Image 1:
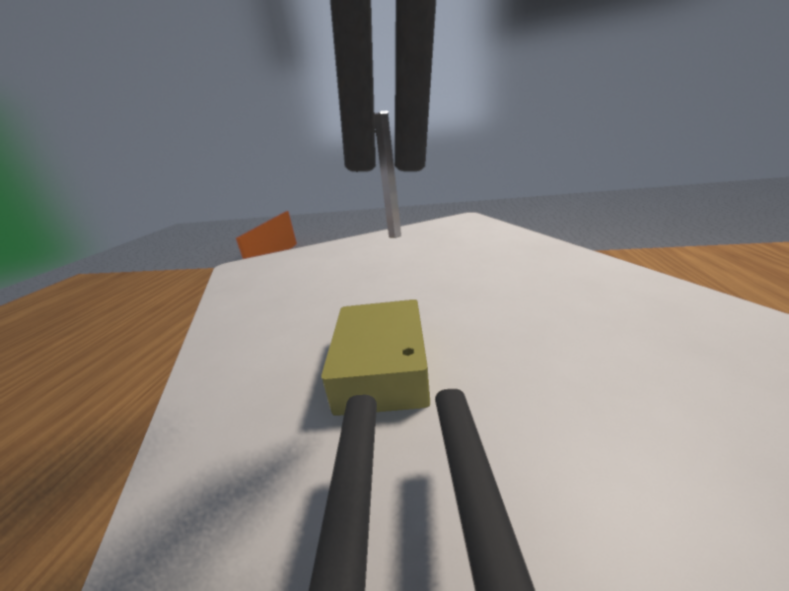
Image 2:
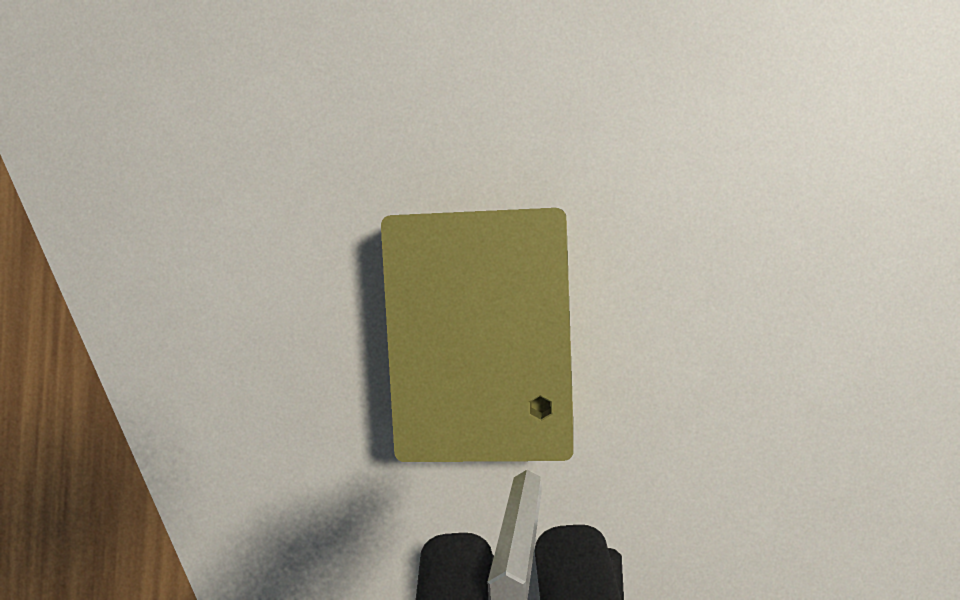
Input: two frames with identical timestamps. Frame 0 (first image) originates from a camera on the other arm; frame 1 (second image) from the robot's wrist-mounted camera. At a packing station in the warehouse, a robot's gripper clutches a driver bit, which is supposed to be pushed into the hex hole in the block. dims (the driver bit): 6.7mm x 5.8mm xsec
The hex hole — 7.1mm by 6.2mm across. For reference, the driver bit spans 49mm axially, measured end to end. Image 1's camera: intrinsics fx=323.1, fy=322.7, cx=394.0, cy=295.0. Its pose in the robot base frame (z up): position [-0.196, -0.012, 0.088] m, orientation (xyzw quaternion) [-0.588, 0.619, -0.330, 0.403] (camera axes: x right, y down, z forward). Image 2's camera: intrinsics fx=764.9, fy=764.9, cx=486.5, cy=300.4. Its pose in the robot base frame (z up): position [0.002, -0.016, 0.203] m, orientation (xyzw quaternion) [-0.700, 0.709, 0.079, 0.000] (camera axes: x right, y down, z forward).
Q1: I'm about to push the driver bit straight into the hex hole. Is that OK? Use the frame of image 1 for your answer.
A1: Yes. It's lined up and straight, so guide it straight in.
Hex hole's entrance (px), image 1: (407, 351)
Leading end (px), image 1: (395, 236)
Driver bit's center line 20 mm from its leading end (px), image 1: (389, 190)
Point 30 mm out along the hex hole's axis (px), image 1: (402, 303)
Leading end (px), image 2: (527, 484)
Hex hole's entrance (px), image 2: (540, 408)
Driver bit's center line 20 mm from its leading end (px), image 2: (521, 519)
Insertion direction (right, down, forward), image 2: [0.11, -0.11, 0.99]
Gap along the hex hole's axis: 64.4 mm
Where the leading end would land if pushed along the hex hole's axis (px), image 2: (540, 408)
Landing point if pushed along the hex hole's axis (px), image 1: (408, 351)

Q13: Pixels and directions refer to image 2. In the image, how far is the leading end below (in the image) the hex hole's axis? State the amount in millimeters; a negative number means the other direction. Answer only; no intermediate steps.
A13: 0.0
